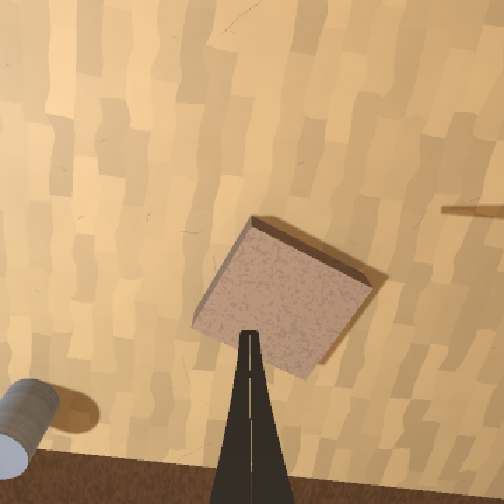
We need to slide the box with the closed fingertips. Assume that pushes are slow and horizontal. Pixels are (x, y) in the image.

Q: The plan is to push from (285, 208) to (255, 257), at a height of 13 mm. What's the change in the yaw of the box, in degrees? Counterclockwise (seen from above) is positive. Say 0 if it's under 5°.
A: 15
